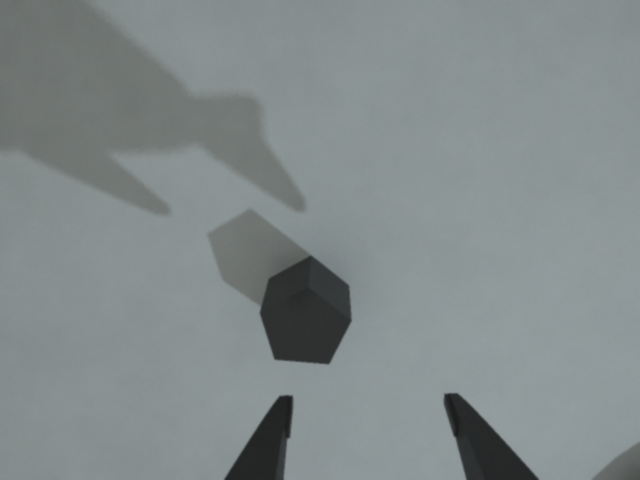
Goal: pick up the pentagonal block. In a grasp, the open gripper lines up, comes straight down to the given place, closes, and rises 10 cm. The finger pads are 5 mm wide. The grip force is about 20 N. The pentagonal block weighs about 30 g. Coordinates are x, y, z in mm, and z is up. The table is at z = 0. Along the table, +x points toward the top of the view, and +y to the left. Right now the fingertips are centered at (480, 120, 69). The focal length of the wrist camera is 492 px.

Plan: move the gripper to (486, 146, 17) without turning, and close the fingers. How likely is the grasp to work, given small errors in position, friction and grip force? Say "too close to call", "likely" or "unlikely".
likely

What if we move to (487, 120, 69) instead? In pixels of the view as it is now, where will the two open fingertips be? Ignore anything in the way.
(293, 384) and (445, 382)

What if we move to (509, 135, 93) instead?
(234, 374) and (417, 371)

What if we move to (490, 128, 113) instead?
(249, 479) and (449, 478)

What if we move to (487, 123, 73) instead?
(283, 392) and (438, 390)

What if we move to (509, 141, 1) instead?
(257, 252) and (372, 250)

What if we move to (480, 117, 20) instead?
(308, 327) and (427, 325)

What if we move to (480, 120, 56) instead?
(295, 376) and (436, 374)
